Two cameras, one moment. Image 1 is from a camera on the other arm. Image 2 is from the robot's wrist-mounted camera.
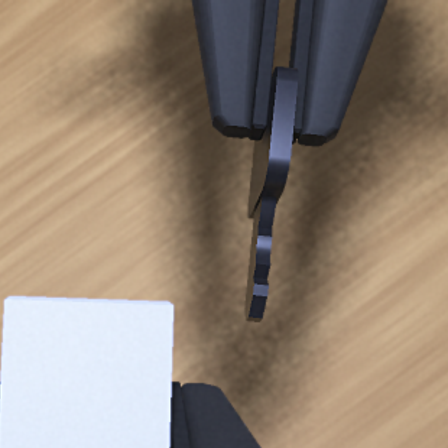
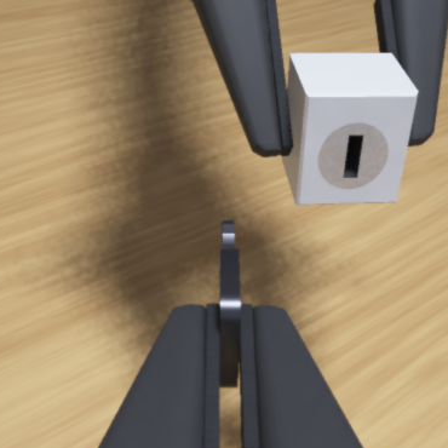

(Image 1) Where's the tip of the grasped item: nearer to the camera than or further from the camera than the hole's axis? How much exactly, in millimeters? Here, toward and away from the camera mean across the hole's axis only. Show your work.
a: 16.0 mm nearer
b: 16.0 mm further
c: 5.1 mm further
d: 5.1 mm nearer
Image 1: tip at (254, 319), hole at (92, 321)
Image 2: tip at (227, 230), hole at (353, 156)
Let g be the gap along the axis, d the offset away from image 1's camera, and s the offset to the right in image 1
s ≈ 25.5 mm
In image 1 it looks 1.4 mm out along the axis: 0.97 g - 0.24 d + 0.02 s = 1.4
In image 2 it looks 1.7 mm out along the axis: 0.5 g + 0.72 d - 0.48 s = 1.7
Solving: g = 4.9 mm, d = 16.0 mm
Answer: b

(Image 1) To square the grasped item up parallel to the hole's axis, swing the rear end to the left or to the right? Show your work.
Tip at (254, 319)
30 mm back along its center line: (271, 148)
If it were straight, that would be at (257, 147)
The difference has a component of 14.2 px to the right
At about 5.95 px/mm, that's 14.2 / 5.95 = 2.4 mm
Its rear end leans asin(2.4 / 30) = 5° that way, so its tip points to the left
Answer: Left

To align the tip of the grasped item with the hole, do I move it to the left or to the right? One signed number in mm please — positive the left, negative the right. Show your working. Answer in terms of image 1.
Tip at (254, 319), hole at (92, 321)
Gap along the axis ≈ 4.8 mm
Pushed straight in, it lands at (253, 347)
Its miss has a component of 161.9 px to the right
Scale that way ≈ 6.36 px/mm
Offset = 161.9 / 6.36 = 25.5 mm
Answer: 25.5
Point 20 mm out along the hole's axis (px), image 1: (97, 193)
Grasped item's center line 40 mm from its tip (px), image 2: (229, 352)
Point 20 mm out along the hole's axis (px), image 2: (375, 205)
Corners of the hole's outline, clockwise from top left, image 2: (348, 135), (363, 134), (357, 177), (342, 178)
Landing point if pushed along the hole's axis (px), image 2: (225, 218)

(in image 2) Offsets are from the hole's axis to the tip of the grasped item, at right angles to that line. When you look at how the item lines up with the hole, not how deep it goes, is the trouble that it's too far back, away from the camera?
Yes
